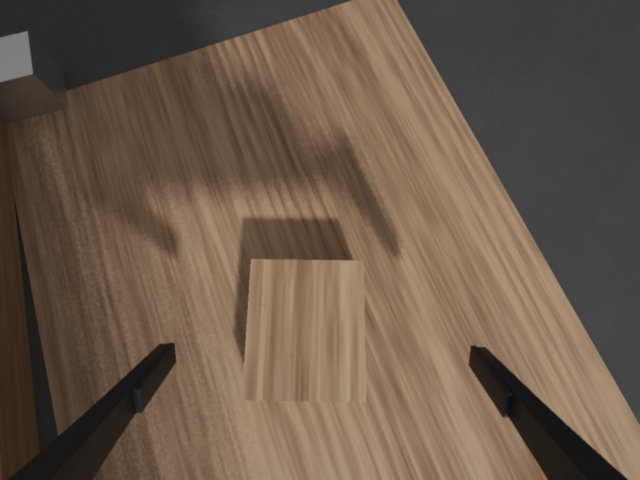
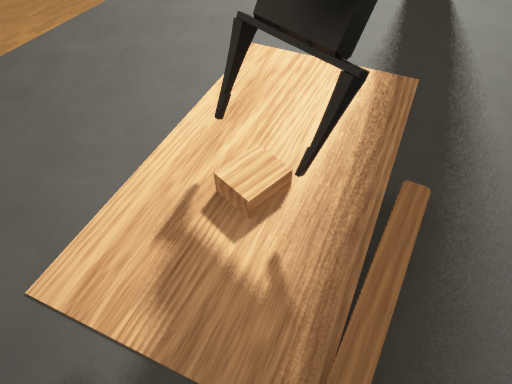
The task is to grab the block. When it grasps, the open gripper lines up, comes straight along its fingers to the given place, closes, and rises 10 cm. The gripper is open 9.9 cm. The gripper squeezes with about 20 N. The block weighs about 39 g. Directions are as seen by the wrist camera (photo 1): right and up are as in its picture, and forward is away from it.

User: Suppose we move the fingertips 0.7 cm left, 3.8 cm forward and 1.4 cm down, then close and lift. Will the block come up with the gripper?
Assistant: Yes.

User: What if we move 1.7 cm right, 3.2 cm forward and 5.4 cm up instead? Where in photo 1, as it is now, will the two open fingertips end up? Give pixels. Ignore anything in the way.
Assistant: (245, 202) and (479, 204)

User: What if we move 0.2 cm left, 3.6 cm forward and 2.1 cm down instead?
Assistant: (201, 375) and (430, 377)

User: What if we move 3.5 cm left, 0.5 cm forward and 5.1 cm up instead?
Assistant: (81, 202) and (363, 204)

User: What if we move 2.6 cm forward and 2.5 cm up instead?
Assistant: (199, 271) and (444, 274)

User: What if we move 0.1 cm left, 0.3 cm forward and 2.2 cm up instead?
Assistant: (175, 285) and (462, 288)

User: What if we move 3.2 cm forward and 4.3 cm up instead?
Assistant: (204, 227) and (439, 229)

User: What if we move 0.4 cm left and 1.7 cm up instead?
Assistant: (164, 302) and (457, 305)
